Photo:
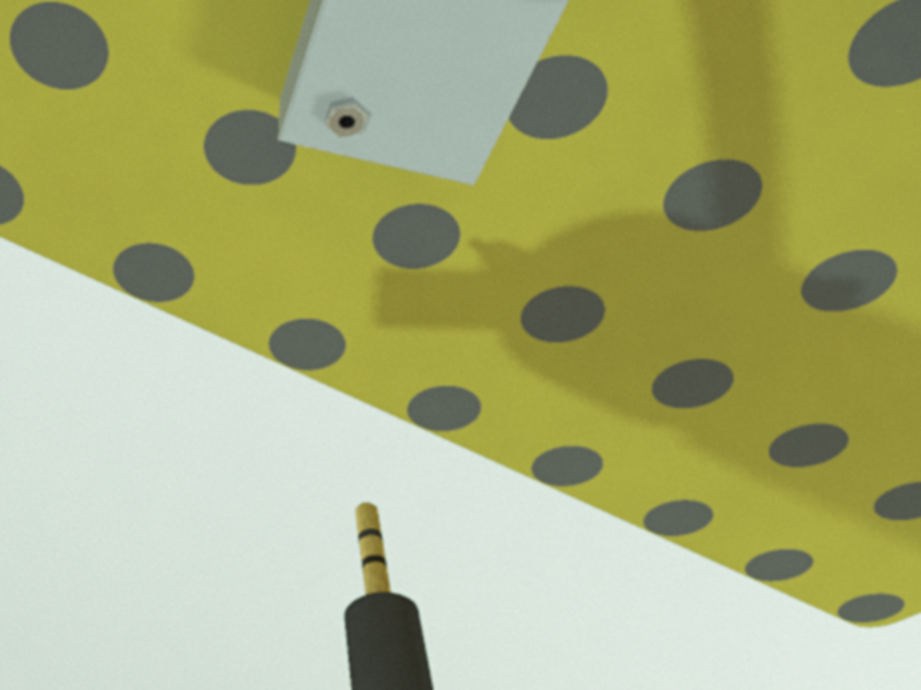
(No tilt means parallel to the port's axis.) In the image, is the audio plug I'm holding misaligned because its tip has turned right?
No
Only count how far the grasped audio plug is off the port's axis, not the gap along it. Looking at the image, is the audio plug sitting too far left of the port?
Yes
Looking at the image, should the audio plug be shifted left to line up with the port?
No
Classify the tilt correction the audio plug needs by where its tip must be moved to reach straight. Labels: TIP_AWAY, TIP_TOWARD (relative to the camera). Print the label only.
TIP_TOWARD
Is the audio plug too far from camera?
Yes
